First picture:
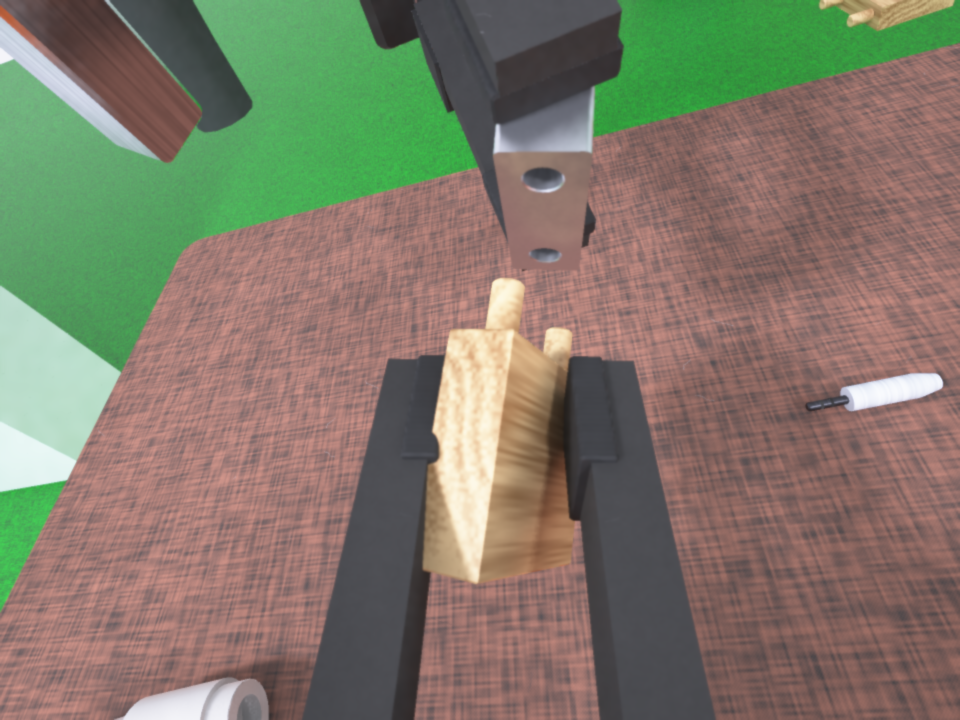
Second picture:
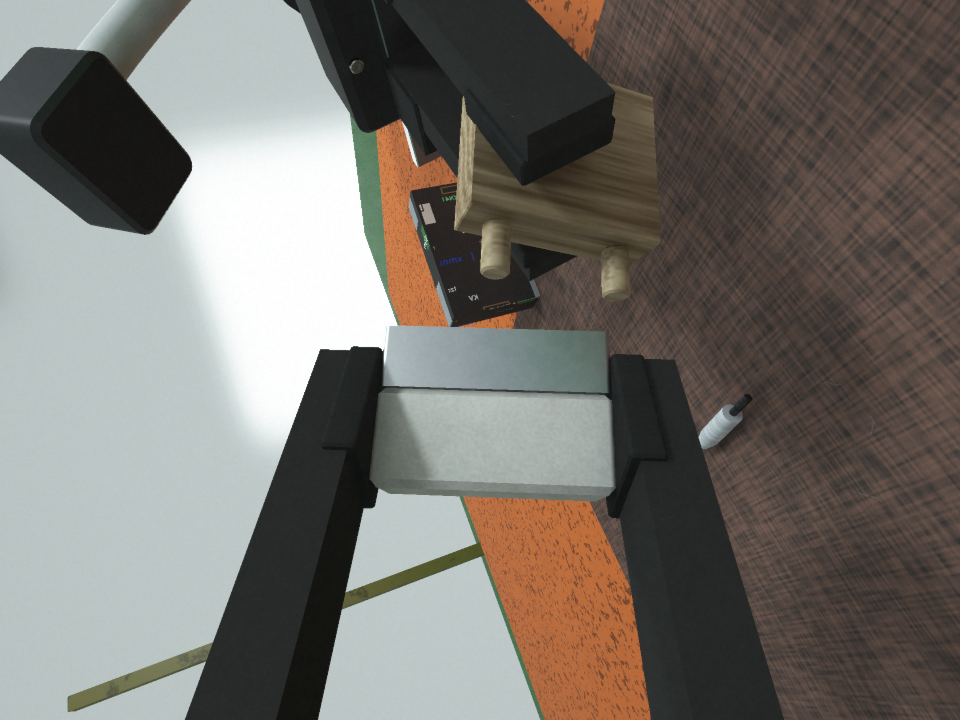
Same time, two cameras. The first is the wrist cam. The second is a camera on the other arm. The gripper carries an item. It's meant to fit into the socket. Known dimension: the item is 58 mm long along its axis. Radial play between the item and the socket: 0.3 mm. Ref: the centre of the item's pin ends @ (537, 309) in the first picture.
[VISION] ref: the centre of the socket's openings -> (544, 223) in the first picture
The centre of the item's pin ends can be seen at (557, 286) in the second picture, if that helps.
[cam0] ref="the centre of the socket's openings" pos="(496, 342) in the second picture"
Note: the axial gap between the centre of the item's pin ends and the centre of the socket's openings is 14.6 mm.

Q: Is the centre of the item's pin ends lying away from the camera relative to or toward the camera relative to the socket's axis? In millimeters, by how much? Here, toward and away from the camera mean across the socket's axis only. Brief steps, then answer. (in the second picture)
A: The second picture: leading end at (557, 286), socket at (496, 342)
The first picture: leading end at (537, 309), socket at (544, 223)
Let g be the gap along the axis, d the offset away from the second picture's camera, and s the offset to the right in the second picture
s ≈ 14.4 mm
In the second picture it looks 14.0 mm out along the axis: 0.93 g - 0.36 d + 0.02 s = 14.0
In the first picture it looks -0.4 mm across the axis (right is positive): 1.0 d - 0.02 s = -0.4
Solving: g = 14.7 mm, d = -0.1 mm
=> Toward, 0.1 mm

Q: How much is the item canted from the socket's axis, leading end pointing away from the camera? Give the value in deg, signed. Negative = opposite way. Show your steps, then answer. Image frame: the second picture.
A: Leading end at (557, 286)
30 mm back along its center line: (558, 177)
If it were straight, that would be at (556, 182)
The difference has a component of 5.1 px toward the camera
At about 2.56 px/mm, that's 5.1 / 2.56 = 2.0 mm
Its rear end leans asin(2.0 / 30) = 4° that way, so its leading end points away from the camera
=> 4

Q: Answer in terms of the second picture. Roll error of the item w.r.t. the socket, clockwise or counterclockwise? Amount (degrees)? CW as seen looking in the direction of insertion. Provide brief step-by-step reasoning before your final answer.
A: Across its leading end, its midline runs from (481, 271) to (627, 299)
Matched to the socket, that would run from (477, 283) to (639, 288)
So it's rolled about 20° counterclockwise
=> Counterclockwise, 20°

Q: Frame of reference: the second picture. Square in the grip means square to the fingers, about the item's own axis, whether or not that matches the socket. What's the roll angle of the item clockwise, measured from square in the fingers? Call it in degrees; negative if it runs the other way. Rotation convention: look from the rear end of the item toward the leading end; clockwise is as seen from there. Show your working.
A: Across its leading end, its midline runs from (481, 271) to (627, 299)
Square in the fingers, that would run from (477, 286) to (640, 286)
So it's rolled about 25° counterclockwise
=> -25
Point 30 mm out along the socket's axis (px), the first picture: (535, 357)
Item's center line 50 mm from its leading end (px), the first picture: (507, 529)
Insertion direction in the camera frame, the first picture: [0.09, -0.97, 0.24]
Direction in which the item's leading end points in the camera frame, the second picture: [-0.04, 0.96, -0.27]
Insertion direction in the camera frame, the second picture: [-0.04, 0.94, -0.33]
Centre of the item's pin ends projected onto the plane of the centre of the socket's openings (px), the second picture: (558, 342)
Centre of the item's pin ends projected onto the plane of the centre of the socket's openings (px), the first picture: (540, 252)
